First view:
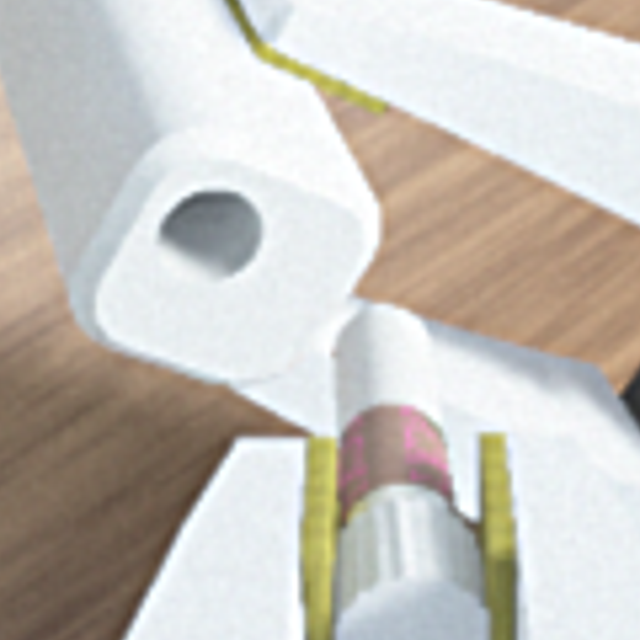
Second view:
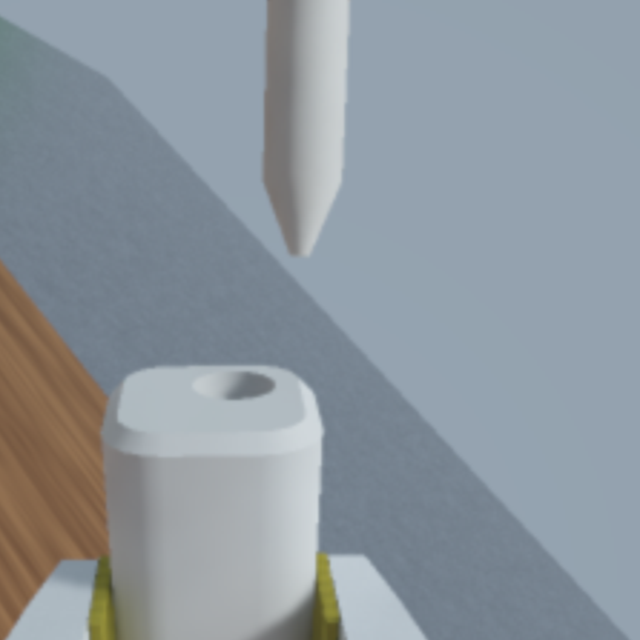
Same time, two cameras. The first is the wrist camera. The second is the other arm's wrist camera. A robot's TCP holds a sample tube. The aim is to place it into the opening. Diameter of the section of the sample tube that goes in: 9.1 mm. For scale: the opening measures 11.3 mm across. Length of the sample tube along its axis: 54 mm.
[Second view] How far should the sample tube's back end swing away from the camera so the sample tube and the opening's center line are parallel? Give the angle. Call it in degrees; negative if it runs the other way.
-18

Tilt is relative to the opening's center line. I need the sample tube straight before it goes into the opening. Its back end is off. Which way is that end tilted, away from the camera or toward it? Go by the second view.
Away from the camera.

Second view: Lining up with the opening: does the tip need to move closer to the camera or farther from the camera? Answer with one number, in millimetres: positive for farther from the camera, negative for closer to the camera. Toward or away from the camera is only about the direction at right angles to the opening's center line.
9

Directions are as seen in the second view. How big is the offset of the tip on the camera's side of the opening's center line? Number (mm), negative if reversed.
9

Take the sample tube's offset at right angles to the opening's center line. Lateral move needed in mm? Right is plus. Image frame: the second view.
-8 mm

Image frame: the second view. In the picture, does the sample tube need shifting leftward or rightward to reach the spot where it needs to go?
It needs shifting leftward.
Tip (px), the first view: [376, 313]
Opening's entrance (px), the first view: [210, 237]
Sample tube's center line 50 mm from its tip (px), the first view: [410, 609]
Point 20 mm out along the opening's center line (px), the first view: [258, 351]
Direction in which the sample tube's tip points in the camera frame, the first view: [-0.05, -0.53, 0.85]
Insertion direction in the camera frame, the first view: [-0.29, -0.65, 0.70]
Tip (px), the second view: [299, 255]
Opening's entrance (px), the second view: [234, 384]
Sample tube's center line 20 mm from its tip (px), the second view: [305, 67]
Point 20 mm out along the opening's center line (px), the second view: [234, 229]
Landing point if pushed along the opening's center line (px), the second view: [294, 409]
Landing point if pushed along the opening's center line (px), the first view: [323, 209]

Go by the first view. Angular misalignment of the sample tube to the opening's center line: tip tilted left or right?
Right

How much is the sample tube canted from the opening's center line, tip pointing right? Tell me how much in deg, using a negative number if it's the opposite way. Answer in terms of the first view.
10
